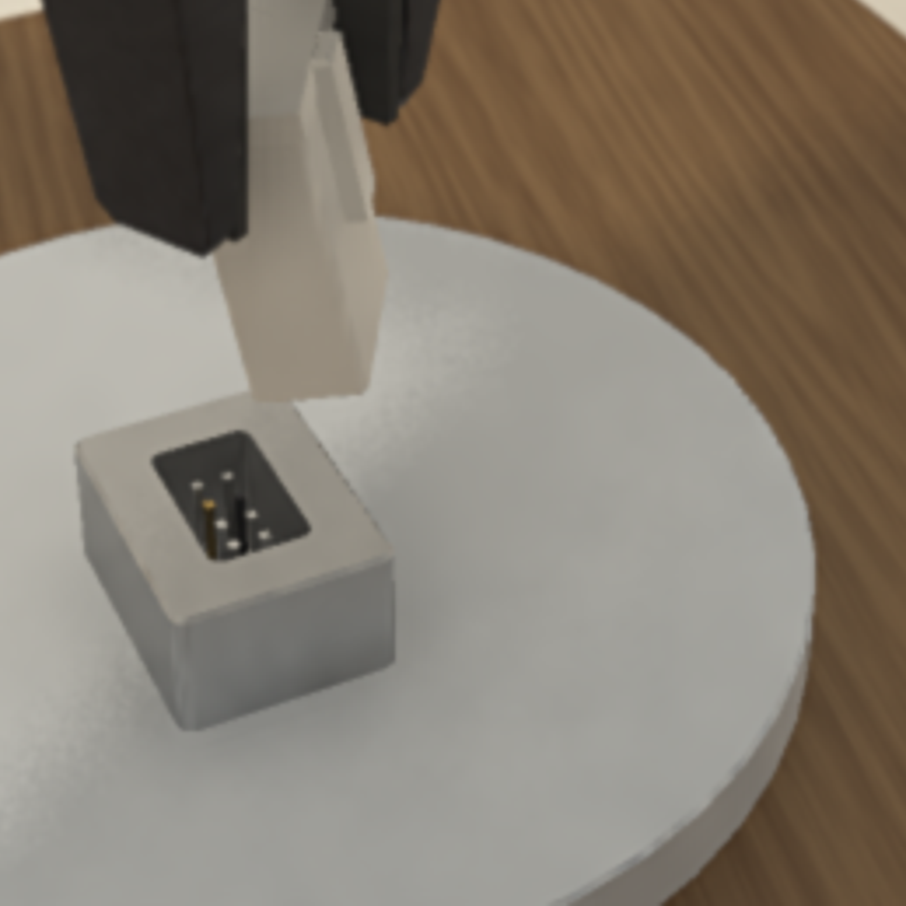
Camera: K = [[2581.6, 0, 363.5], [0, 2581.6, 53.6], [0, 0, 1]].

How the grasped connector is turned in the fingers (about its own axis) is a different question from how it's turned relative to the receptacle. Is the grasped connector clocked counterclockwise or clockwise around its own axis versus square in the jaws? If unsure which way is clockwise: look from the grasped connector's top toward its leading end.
counterclockwise

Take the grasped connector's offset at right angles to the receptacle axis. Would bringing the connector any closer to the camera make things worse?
Yes

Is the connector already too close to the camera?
Yes

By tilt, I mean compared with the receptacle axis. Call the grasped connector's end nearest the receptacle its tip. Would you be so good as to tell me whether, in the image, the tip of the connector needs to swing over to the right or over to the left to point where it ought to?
It needs to swing 10° over to the left.

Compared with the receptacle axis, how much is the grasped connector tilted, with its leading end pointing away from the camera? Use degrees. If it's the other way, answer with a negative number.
0

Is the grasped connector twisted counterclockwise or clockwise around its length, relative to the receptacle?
clockwise

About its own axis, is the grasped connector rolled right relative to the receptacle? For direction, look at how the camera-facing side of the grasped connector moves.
no
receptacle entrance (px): (229, 494)
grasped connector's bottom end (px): (322, 336)
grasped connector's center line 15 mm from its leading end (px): (273, 144)
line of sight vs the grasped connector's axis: 54 deg
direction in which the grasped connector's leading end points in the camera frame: [0.19, 0.84, 0.51]
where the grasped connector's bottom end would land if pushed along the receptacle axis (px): (332, 659)
